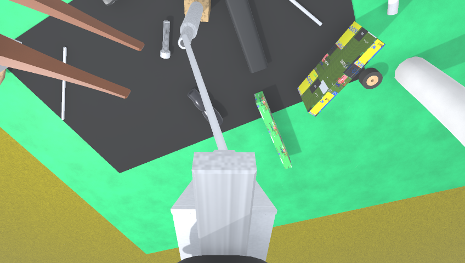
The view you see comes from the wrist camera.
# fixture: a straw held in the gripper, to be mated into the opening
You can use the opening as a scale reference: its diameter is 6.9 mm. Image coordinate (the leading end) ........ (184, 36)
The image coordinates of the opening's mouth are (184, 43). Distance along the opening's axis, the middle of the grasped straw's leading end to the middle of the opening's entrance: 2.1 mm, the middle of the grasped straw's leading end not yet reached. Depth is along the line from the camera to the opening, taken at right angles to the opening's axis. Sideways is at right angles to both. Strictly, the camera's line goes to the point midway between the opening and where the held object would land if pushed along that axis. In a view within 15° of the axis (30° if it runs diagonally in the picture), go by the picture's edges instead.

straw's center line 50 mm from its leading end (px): (195, 68)
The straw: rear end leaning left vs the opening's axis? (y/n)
no
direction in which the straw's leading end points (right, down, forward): [-0.26, -0.70, 0.67]
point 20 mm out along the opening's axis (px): (181, 51)
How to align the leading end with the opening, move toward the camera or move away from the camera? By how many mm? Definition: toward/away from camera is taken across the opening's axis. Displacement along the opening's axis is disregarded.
away, 6.3 mm
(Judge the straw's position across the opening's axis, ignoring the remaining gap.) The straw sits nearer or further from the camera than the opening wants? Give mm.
Nearer, 6.3 mm.
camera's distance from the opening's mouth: 24.7 cm
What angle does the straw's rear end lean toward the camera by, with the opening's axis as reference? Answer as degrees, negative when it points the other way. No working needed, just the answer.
-1
